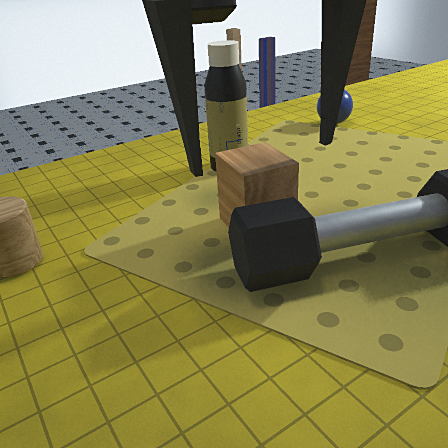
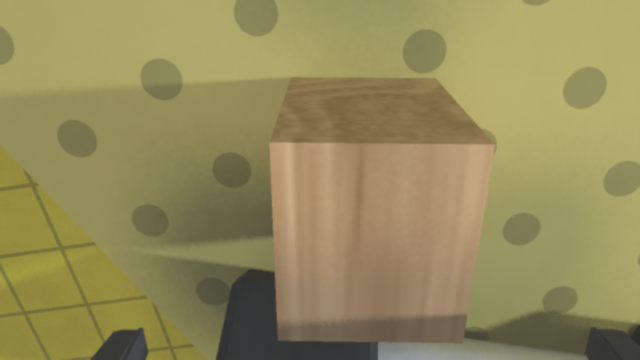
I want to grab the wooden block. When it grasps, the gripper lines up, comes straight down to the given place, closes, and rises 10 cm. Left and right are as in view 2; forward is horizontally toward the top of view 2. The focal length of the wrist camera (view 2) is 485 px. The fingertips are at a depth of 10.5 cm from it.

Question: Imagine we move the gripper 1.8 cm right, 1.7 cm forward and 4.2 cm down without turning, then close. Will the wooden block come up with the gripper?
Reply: Yes
